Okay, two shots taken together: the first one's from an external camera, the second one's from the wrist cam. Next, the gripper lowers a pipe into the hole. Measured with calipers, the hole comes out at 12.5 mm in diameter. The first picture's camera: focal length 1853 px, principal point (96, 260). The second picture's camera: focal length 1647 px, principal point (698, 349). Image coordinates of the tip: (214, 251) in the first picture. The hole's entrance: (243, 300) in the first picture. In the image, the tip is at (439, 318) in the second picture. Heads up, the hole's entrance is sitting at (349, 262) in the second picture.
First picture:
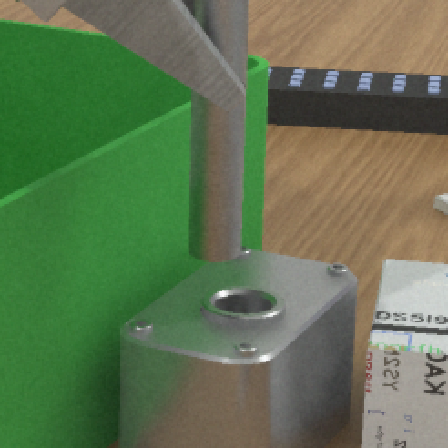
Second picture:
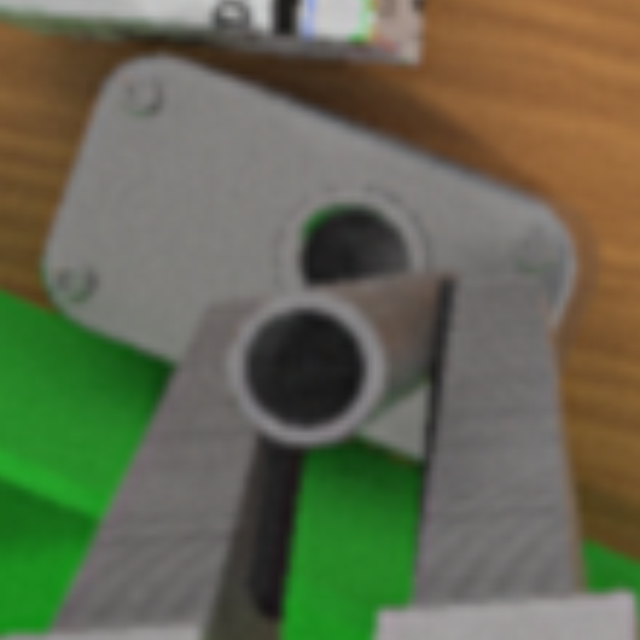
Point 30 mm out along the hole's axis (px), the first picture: (247, 168)
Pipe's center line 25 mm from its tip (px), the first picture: (217, 136)
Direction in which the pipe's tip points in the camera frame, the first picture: [0.00, 0.91, 0.41]
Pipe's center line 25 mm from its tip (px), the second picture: (402, 332)
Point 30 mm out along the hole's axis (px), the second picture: (277, 268)
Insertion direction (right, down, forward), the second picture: [0.03, -0.07, 1.00]
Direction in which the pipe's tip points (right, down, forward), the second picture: [-0.02, -0.07, 1.00]
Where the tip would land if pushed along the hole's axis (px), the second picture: (464, 311)
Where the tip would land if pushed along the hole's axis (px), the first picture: (212, 324)
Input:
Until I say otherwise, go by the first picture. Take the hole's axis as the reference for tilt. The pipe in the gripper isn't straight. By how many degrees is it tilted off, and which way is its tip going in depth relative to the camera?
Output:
3°, tip away from the camera
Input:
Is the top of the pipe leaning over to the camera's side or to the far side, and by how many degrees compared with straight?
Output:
To the camera's side, 3 degrees.
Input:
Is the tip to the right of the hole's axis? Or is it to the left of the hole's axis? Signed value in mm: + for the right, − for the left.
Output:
-6.4
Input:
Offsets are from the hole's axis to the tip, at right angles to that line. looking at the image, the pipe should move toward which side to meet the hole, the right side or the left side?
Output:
the right side
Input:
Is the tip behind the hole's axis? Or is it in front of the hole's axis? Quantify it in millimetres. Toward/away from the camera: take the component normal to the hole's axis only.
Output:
13.4 mm in front
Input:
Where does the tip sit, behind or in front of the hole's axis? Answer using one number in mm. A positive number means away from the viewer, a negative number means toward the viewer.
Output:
-13.4
